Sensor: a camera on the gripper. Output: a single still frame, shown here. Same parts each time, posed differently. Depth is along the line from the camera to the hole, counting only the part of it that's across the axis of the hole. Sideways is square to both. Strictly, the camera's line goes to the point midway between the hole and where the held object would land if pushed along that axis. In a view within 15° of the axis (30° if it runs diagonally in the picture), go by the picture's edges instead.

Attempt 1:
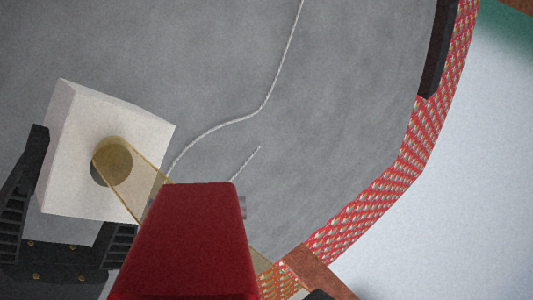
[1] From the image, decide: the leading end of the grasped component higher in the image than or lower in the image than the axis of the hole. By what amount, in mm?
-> 7 mm higher

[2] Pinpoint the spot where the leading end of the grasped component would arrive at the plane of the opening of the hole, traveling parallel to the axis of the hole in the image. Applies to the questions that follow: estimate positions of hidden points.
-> (110, 153)

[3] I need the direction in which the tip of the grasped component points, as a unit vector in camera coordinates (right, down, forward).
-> [-0.67, -0.40, 0.63]

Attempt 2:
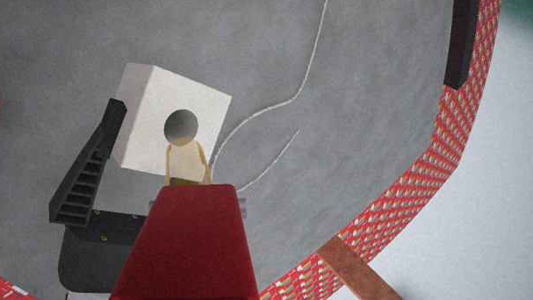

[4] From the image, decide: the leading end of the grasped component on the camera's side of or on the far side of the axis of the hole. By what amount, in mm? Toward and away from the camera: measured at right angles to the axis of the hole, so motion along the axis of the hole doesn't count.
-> 3 mm to the camera's side

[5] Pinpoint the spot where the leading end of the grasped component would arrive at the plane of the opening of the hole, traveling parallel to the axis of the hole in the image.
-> (167, 142)

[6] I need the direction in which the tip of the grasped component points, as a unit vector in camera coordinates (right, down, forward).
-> [-0.21, -0.39, 0.90]

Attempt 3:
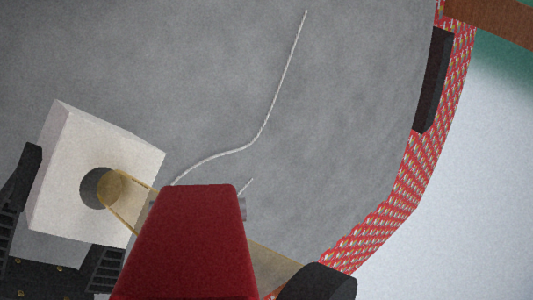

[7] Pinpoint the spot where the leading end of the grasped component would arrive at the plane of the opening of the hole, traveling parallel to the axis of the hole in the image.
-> (113, 187)

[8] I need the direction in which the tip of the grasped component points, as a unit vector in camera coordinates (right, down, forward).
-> [-0.68, -0.17, 0.71]
